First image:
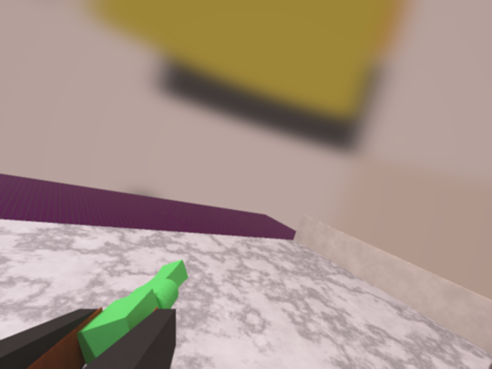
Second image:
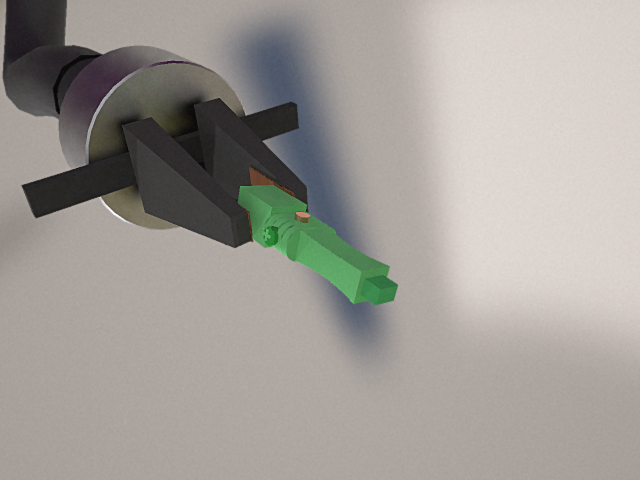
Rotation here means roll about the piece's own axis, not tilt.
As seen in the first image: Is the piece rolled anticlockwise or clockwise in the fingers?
Anticlockwise
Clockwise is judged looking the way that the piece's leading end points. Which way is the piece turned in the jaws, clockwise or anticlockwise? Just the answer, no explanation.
Anticlockwise
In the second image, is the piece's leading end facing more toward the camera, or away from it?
Toward
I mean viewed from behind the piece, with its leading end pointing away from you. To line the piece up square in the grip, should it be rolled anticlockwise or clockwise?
Clockwise
